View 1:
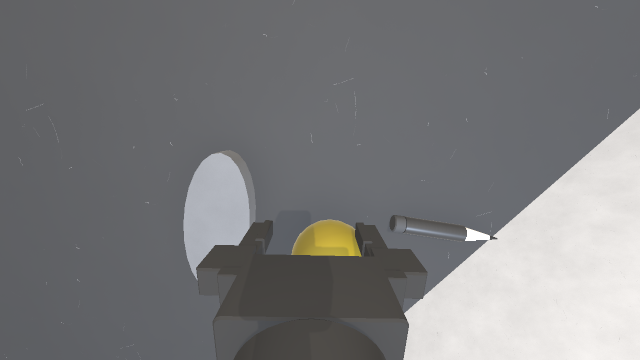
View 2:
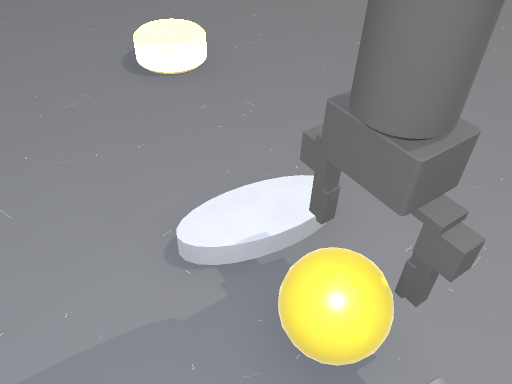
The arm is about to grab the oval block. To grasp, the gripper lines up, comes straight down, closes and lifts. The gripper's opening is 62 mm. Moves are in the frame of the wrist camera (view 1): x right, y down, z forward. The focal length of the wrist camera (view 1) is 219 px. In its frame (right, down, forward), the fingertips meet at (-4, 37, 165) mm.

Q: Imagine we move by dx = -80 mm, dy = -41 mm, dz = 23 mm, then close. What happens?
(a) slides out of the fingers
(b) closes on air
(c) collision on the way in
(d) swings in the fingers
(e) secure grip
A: e

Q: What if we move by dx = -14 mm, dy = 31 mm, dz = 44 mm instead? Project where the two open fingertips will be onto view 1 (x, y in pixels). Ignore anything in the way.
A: (268, 249) and (333, 251)

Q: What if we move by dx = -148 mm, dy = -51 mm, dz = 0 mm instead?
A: (75, 160) and (159, 162)

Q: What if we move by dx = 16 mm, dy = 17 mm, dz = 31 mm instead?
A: (298, 238) and (366, 240)

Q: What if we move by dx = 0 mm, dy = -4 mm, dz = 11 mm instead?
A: (276, 219) and (352, 220)

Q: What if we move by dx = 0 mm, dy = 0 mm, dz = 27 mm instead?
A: (279, 220) and (350, 222)

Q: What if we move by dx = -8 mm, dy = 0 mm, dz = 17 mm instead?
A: (267, 222) and (342, 224)
